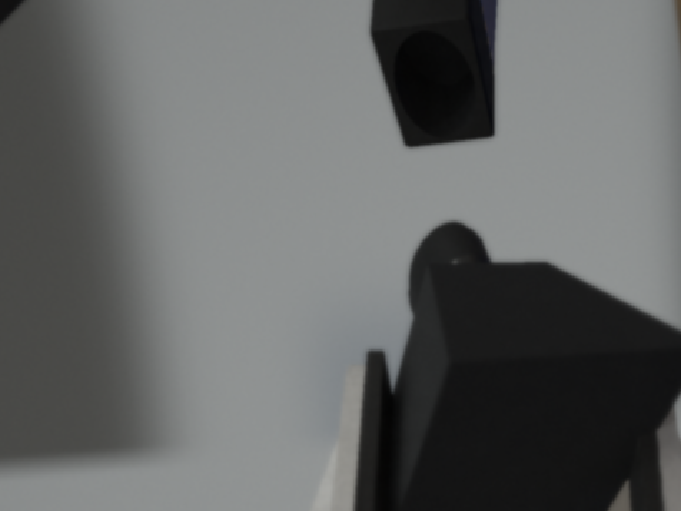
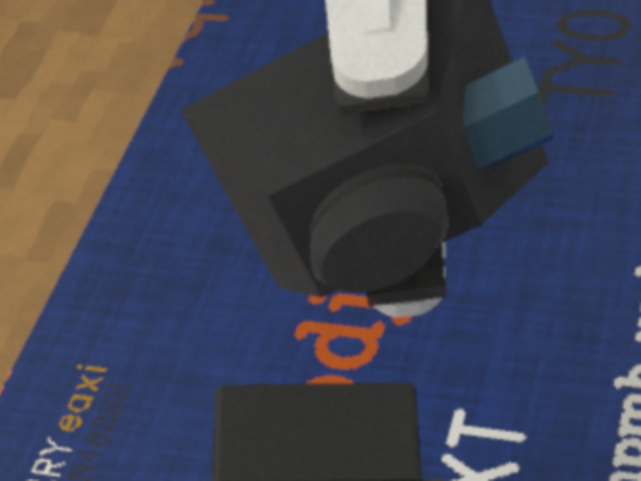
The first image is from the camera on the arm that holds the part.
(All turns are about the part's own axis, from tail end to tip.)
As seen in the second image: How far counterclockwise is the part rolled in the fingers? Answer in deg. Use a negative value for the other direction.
17

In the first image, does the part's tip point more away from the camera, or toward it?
away

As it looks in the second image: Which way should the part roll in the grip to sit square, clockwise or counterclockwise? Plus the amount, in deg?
clockwise, 17°

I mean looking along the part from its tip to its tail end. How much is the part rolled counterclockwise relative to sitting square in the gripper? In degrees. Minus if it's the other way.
17

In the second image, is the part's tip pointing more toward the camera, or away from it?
toward

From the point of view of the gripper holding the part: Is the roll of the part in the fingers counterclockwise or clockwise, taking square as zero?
clockwise
